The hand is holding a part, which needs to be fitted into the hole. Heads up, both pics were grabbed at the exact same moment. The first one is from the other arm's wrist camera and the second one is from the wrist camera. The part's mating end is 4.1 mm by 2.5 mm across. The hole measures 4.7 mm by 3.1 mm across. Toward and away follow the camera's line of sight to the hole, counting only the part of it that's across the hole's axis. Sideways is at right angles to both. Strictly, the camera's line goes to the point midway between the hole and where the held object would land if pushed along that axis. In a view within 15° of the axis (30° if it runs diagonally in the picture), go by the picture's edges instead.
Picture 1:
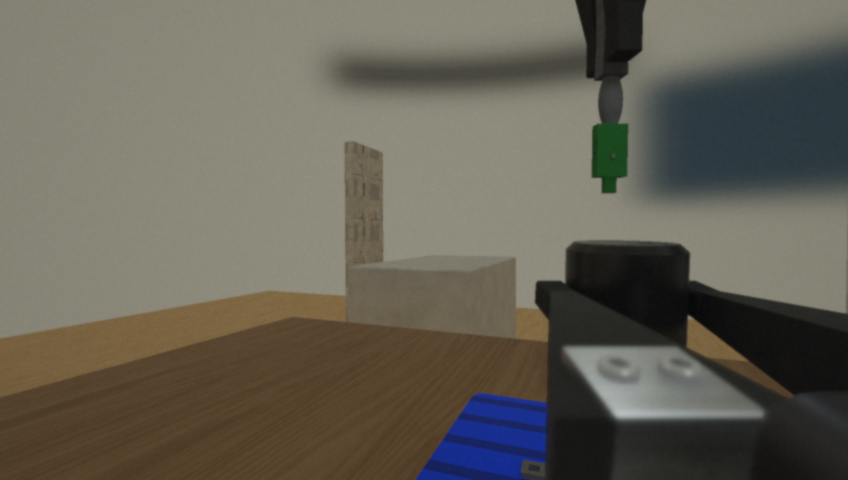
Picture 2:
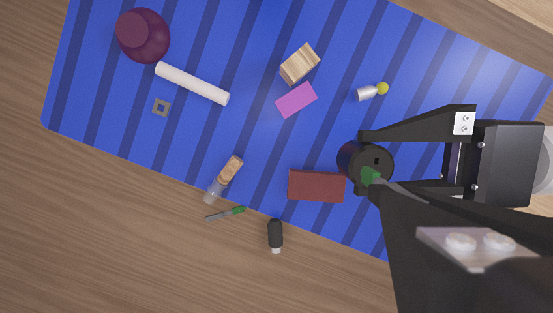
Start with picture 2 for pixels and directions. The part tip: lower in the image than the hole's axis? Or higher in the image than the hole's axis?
lower

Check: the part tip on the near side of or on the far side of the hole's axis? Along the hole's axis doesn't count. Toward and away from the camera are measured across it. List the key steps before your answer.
Picture 2: tip at (362, 172), hole at (376, 161)
Picture 1: tip at (608, 193), hole at (645, 243)
Let g be the gap along the axis, d the offset away from picture 2's camera, and s the offset downward in picture 2
s ≈ 11.3 mm
In picture 2 it looks -4.6 mm out along the axis: 0.43 g + 0.9 d - 0.06 s = -4.6
In picture 1 it looks 16.7 mm out along the axis: 1.0 g - 0.05 d = 16.7
Solving: g = 16.1 mm, d = -12.0 mm
Answer: near side

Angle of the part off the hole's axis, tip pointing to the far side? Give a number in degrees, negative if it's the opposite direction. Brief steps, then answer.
If it were straight, the part would be seen about 24° from end-on
It's seen about 24° from end-on
Its back end leans 24 - 24 = 0°
Answer: 0

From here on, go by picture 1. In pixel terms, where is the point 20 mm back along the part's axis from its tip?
(609, 134)

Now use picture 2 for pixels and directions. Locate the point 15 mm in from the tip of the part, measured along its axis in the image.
(370, 178)

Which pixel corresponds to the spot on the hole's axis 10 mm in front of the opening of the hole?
(382, 164)

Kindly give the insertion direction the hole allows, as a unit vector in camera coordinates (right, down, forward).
[-0.04, -0.18, 0.98]

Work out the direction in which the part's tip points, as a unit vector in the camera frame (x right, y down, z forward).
[-0.03, -0.18, 0.98]

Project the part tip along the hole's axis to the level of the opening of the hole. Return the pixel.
(354, 166)

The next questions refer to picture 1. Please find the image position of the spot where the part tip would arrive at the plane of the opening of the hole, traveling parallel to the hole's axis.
(607, 240)

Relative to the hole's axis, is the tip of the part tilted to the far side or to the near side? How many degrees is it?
1° to the near side
